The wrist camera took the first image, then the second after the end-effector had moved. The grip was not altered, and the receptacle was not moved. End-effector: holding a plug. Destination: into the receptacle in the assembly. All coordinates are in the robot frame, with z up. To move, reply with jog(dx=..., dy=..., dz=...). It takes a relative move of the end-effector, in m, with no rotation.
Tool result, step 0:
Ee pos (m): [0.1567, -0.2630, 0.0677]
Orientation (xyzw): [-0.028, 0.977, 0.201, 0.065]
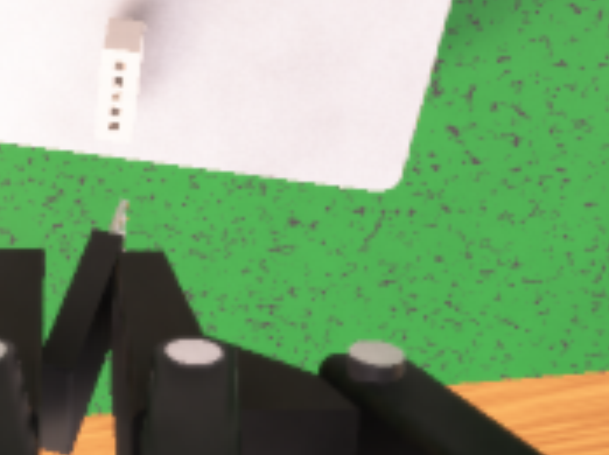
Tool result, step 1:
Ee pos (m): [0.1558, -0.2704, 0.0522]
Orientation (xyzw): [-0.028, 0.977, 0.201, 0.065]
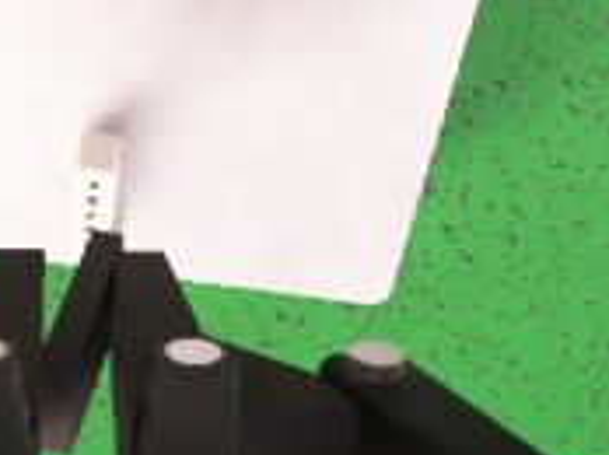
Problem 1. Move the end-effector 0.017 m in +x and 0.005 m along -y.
jog(dx=0.0170, dy=-0.0050, dz=0.0000)

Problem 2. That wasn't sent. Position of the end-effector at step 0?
[0.1567, -0.2630, 0.0677]

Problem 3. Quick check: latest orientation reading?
[-0.028, 0.977, 0.201, 0.065]
